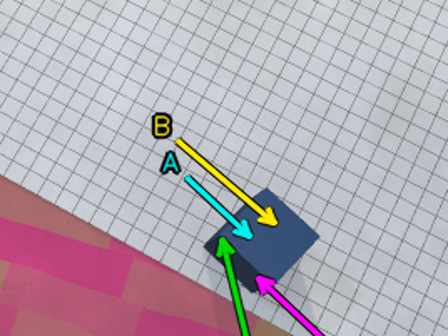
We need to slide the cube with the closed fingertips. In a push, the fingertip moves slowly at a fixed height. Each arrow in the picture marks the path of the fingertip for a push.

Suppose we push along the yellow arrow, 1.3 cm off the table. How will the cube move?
It slides, and turns clockwise by about 50° (seen from above).
